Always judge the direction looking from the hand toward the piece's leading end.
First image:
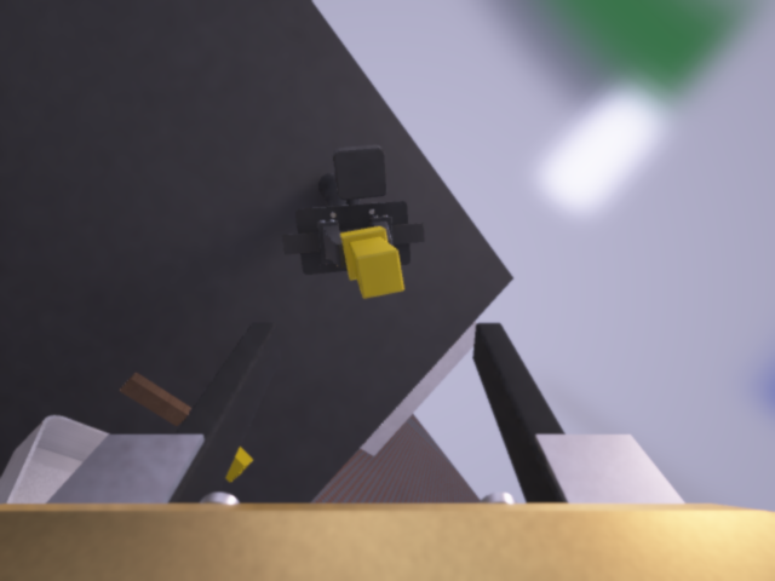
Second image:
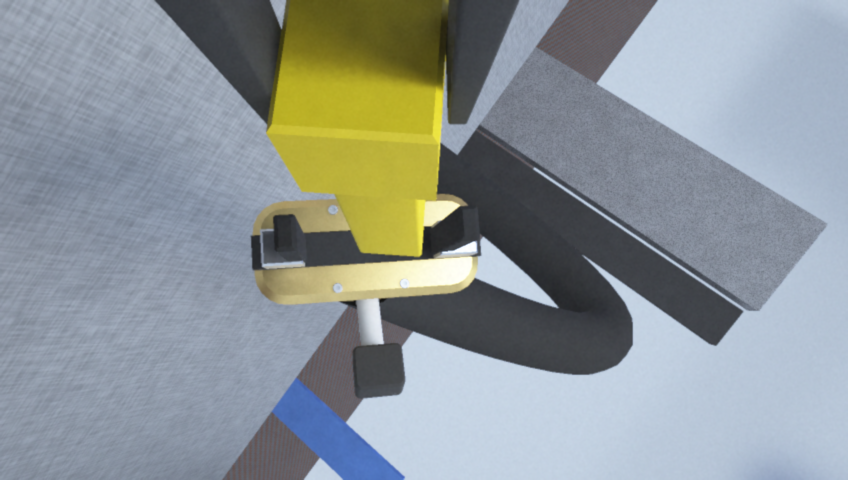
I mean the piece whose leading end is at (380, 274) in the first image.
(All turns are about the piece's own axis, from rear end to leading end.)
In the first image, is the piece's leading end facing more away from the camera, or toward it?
toward

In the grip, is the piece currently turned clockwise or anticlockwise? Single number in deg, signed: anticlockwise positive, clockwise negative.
-5
